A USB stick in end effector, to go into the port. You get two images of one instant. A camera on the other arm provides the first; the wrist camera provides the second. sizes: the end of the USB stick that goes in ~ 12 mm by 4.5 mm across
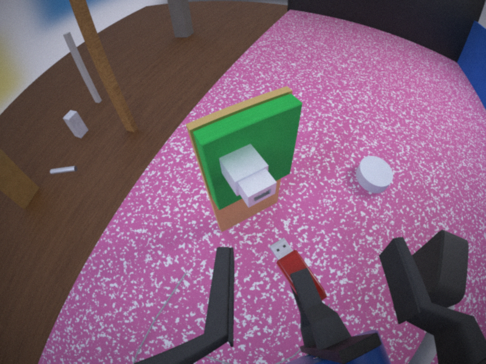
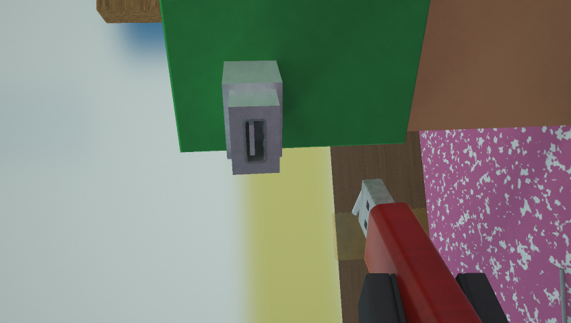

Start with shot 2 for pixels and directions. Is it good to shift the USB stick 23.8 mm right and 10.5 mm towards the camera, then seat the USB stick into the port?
No. That move goes the wrong way. Shift the USB stick 23.8 mm left and 10.5 mm towards the camera. Then slide it straight in.
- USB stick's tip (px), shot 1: x=276, y=242
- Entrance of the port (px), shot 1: x=262, y=195
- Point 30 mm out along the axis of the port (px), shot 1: x=288, y=231
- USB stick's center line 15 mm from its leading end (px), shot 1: x=288, y=259
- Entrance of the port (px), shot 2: x=255, y=141
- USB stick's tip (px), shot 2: x=369, y=199
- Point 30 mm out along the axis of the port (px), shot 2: x=260, y=204
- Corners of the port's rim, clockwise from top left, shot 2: x=245, y=121, x=264, y=120, x=264, y=160, x=247, y=161
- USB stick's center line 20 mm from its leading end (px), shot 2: x=398, y=260
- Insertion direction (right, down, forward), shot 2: [-0.10, -0.50, 0.86]
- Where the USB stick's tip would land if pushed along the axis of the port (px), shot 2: x=344, y=148
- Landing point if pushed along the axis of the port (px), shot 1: x=257, y=214
